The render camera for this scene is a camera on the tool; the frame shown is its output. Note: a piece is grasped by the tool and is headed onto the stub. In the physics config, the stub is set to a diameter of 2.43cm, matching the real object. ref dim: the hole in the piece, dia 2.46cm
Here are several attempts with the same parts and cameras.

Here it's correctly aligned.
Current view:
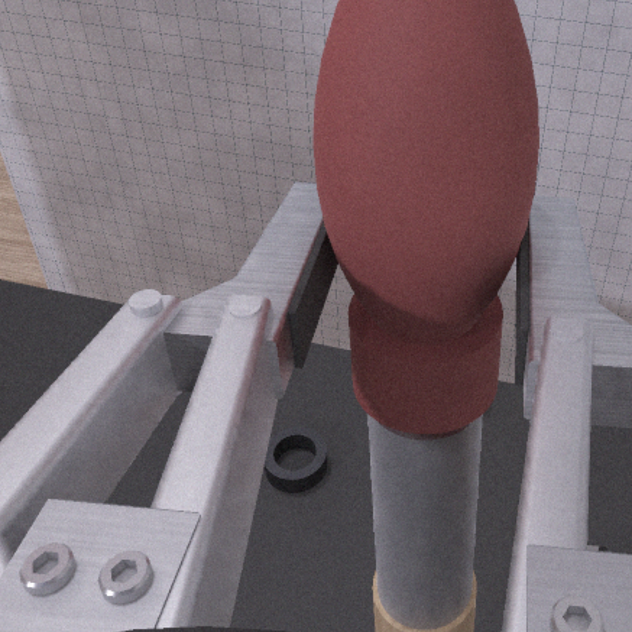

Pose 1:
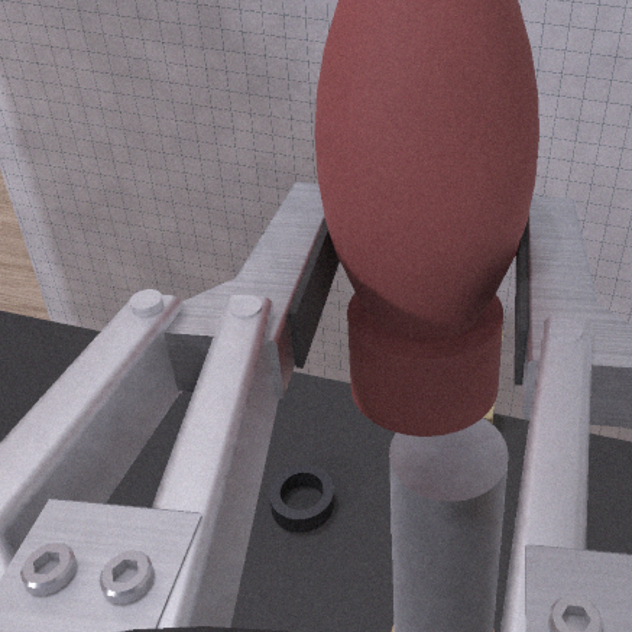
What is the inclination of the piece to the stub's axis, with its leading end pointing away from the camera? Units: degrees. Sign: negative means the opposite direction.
-2
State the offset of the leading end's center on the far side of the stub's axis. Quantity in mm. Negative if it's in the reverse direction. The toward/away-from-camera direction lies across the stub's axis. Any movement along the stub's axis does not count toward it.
6
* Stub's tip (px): [448, 451]
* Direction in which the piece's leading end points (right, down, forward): [-0.01, 0.88, 0.48]
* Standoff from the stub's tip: 13 mm
